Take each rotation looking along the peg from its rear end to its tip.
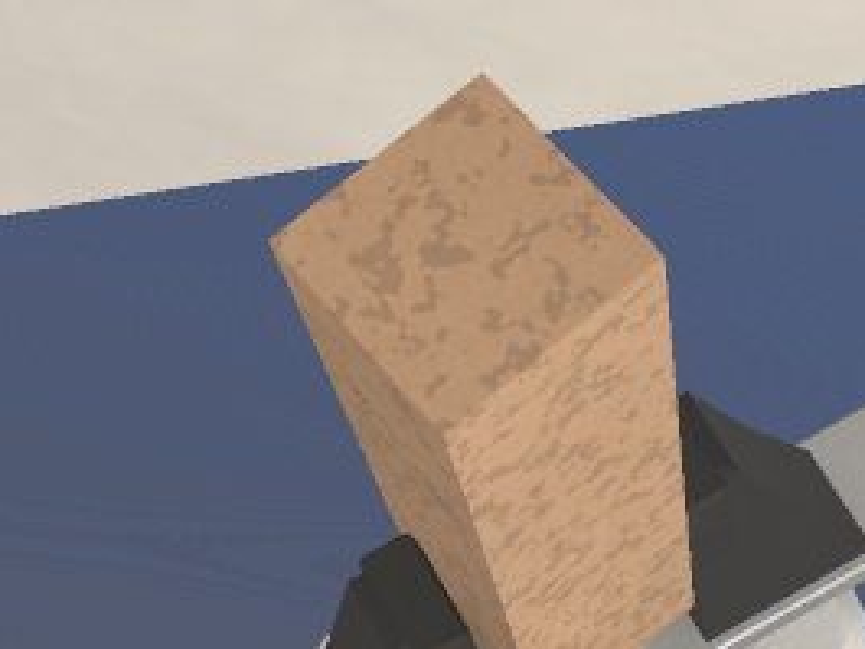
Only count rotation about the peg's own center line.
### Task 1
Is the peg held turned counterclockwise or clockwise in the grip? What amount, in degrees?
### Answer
Clockwise, 10°
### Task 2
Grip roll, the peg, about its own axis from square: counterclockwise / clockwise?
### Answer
Clockwise
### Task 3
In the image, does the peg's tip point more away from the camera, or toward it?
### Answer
Toward
